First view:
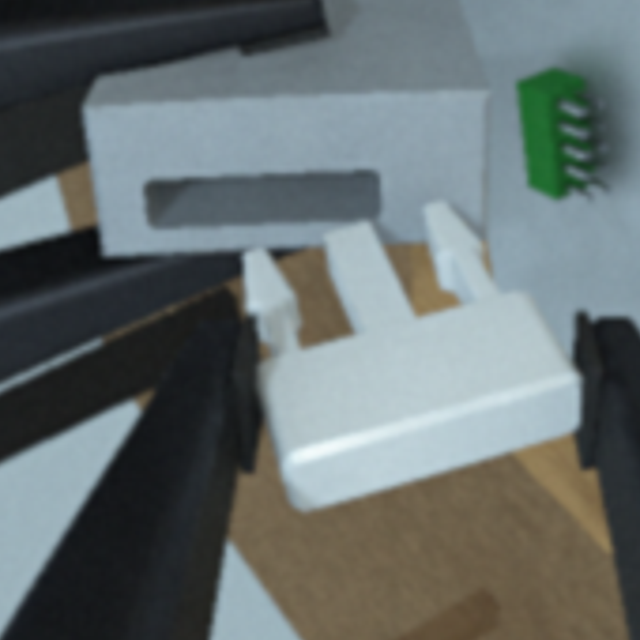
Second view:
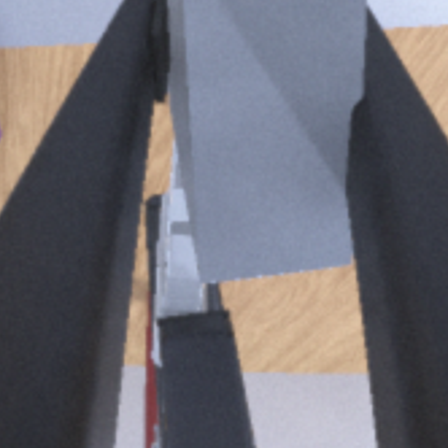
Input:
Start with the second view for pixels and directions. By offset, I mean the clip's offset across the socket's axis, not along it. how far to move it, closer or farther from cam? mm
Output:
closer, 12.4 mm

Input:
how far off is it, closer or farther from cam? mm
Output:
farther, 12.4 mm

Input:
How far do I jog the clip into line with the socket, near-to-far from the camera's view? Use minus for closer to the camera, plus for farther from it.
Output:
-12.4 mm

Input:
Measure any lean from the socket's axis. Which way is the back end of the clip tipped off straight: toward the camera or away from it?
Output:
The back end is tipped away from the camera.

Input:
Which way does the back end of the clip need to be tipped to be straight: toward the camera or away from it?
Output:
The back end needs to be tipped toward the camera.

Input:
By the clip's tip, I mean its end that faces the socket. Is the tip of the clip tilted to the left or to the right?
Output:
The tip is tilted to the right.

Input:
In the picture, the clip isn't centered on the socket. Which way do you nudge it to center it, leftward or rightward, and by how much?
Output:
Rightward, 8.0 mm

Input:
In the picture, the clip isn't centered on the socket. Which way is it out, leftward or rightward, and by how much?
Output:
Leftward, 8.0 mm

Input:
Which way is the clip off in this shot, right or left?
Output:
It's off to the left.
